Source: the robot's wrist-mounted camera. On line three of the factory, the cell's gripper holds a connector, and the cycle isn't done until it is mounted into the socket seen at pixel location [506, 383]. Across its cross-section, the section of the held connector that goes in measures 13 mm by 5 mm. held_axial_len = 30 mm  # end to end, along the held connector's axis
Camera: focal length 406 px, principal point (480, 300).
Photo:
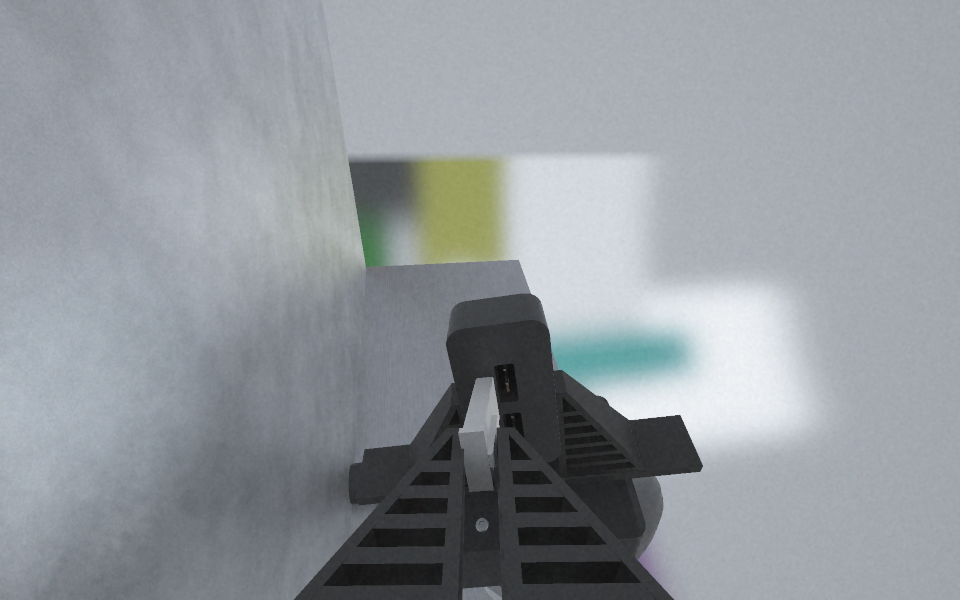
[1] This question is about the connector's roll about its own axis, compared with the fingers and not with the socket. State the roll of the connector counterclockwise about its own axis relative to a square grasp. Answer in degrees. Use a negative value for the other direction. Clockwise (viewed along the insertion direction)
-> 9

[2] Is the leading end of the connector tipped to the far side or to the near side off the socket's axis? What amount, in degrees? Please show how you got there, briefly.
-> Leading end at (487, 398)
20 mm back along its center line: (480, 437)
If it were straight, that would be at (488, 453)
The difference has a component of 14.4 px to the near side
At about 3.03 px/mm, that's 14.4 / 3.03 = 4.8 mm
Its back end leans asin(4.8 / 20) = 14° that way, so its leading end points to the far side
Answer: Far side, 14°

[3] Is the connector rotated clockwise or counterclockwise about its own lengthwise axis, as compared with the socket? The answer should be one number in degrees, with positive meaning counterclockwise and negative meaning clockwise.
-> 1

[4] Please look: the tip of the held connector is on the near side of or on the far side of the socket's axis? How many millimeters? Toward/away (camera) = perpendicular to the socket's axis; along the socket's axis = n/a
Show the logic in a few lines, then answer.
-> Leading end at (487, 398), socket at (506, 383)
Gap along the axis ≈ 1.8 mm
Pushed straight in, it lands at (487, 393)
Its miss has a component of 9.6 px to the far side
Scale that way ≈ 2.75 px/mm
Offset = 9.6 / 2.75 = 3.5 mm
Answer: Far side, 3.5 mm

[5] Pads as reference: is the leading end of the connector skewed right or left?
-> Right

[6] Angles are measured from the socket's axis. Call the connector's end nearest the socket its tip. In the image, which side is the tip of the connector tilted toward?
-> Right

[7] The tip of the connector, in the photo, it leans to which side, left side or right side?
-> right
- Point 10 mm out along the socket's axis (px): (508, 407)
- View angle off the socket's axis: 39°
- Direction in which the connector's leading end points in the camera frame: [0.10, -0.23, 0.97]
